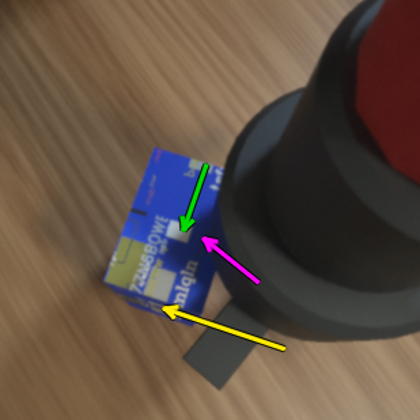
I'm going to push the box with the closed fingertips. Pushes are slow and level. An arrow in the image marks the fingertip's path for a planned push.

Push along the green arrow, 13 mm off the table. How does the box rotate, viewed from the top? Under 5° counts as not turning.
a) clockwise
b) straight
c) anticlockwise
b
